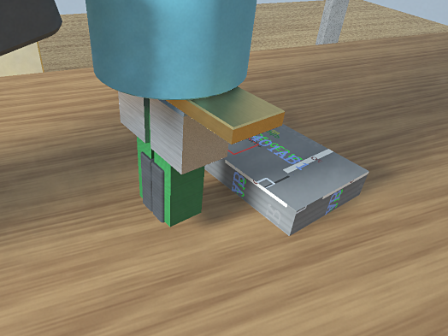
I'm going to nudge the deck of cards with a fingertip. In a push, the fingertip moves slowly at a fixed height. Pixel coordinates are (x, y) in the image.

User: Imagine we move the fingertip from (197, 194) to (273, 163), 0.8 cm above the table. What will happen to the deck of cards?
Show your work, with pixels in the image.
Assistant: In the image, it goes mostly right.
The center of mass is at (272, 163).
The push's line passes through the center of mass.
Pushing right, through the center of mass, slides it with almost no turn.
Answer: It slides along with almost no turn.
